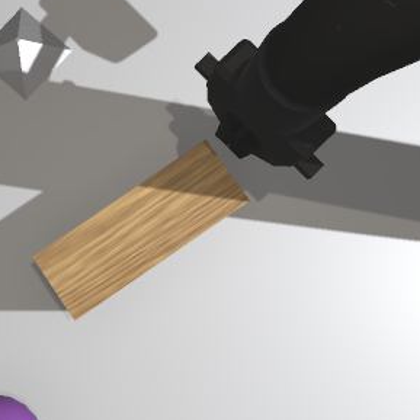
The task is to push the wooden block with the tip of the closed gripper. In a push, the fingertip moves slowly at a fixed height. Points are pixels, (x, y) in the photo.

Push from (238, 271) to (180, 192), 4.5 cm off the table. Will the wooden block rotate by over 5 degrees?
Yes.
